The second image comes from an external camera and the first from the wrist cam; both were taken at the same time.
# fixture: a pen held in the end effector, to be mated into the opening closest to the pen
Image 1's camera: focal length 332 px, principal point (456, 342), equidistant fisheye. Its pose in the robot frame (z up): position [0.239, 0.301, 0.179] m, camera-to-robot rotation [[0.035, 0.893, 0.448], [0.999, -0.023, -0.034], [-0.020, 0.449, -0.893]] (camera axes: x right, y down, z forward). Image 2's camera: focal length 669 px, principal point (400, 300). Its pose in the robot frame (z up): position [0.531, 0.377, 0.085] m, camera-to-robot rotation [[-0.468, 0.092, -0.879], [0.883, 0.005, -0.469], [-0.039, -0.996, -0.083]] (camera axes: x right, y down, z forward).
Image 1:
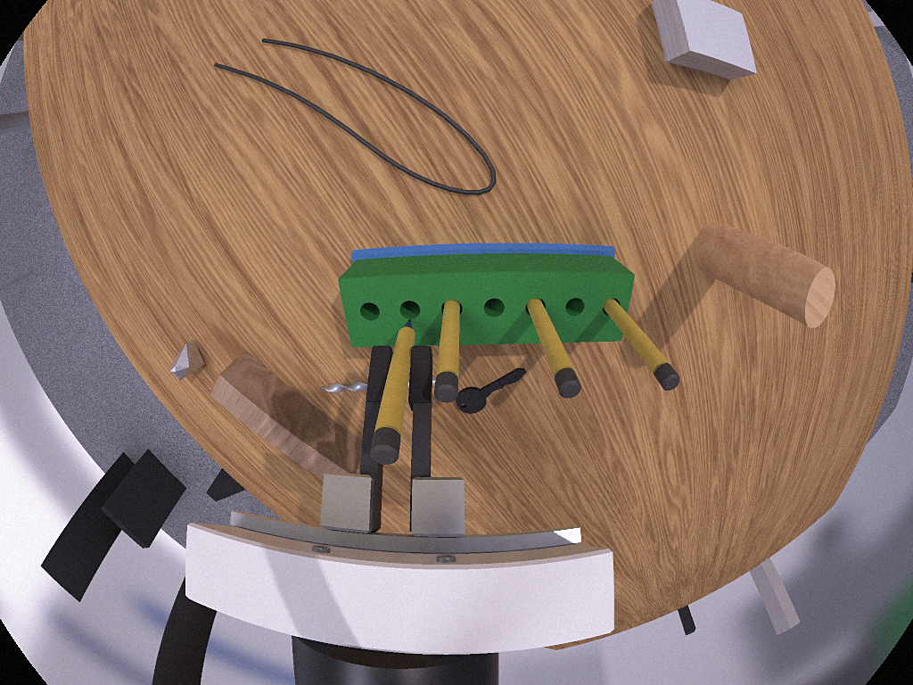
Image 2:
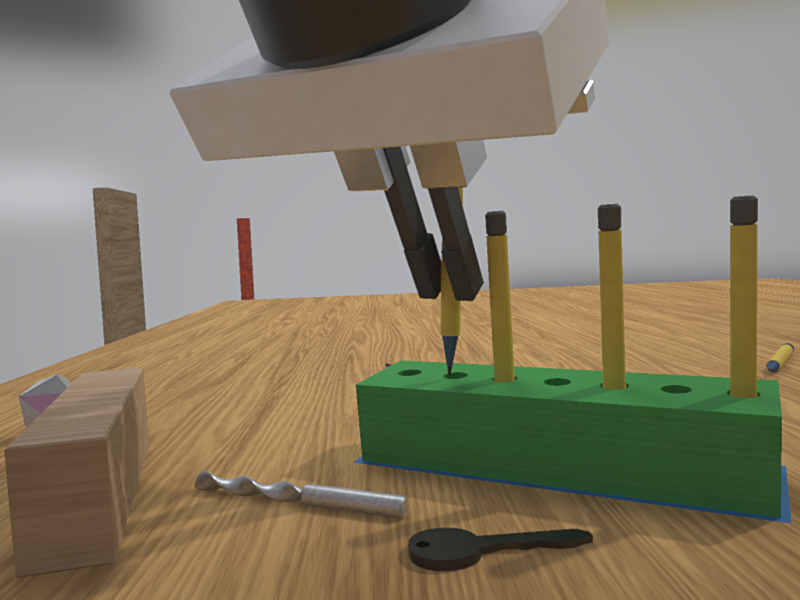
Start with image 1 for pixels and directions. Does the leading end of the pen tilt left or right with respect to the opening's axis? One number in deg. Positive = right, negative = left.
-2
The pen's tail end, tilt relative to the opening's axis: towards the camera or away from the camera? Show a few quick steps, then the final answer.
If it were straight, the pen would be seen about 29° from end-on
It's seen about 24° from end-on
Its tail end leans 29 - 24 = 5° towards the camera, so its leading end points away from the camera
=> Towards
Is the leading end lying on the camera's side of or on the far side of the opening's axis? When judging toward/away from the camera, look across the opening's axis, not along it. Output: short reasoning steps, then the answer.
Image 1: leading end at (409, 319), opening at (410, 310)
Image 2: leading end at (449, 375), opening at (455, 375)
Let g be the gap along the axis, d the offset away from image 1's camera, and s the offset to the right in image 1
s ≈ 1.3 mm
In image 1 it looks 4.5 mm out along the axis: 0.46 g + 0.89 d - 0.01 s = 4.5
In image 2 it looks 0.0 mm out along the axis: 0.96 g - 0.19 d - 0.19 s = 0.0
Solving: g = 1.1 mm, d = 4.5 mm
=> Far side
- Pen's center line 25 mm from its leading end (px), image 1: (404, 344)
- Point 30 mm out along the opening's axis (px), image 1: (399, 342)
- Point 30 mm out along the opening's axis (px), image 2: (450, 299)
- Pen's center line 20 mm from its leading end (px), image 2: (450, 324)
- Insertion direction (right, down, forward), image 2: [0.08, 0.99, 0.15]
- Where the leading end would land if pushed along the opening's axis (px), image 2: (449, 378)
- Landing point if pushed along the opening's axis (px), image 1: (410, 318)
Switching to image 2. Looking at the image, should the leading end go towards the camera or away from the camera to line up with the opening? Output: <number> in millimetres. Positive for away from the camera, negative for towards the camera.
4.1
